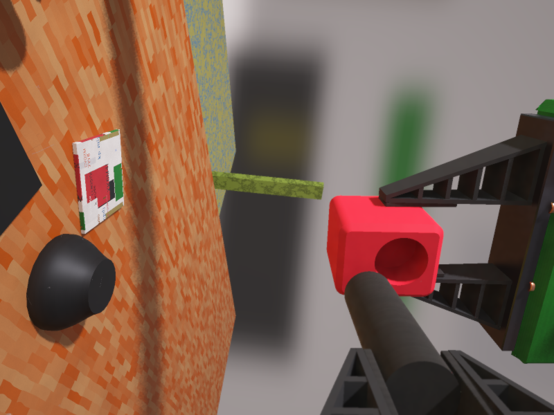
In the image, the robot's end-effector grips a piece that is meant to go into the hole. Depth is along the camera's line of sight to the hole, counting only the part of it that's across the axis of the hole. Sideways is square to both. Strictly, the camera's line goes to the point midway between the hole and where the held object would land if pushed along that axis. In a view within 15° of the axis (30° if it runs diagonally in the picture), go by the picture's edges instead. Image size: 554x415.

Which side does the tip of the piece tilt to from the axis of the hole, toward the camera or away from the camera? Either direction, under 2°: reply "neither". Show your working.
Tip at (368, 293)
50 mm back along its center line: (414, 384)
If it were straight, that would be at (412, 414)
The difference has a component of 25.6 px toward the camera
At about 3.47 px/mm, that's 25.6 / 3.47 = 7.4 mm
Its rear end leans asin(7.4 / 50) = 9° that way, so its tip points away from the camera
Answer: Away

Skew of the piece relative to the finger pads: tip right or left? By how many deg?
1° right

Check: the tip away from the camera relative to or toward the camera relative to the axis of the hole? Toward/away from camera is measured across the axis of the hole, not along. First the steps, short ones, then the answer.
Tip at (368, 293), hole at (401, 262)
Gap along the axis ≈ 7.0 mm
Pushed straight in, it lands at (364, 283)
Its miss has a component of 5.1 px away from the camera
Scale that way ≈ 2.43 px/mm
Offset = 5.1 / 2.43 = 2.1 mm
Answer: Away

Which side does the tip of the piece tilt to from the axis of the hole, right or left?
Left

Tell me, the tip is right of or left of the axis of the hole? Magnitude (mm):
15.1 mm left
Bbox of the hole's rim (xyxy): [374, 238, 428, 285]
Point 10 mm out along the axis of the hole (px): (409, 276)
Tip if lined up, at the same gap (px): (407, 271)
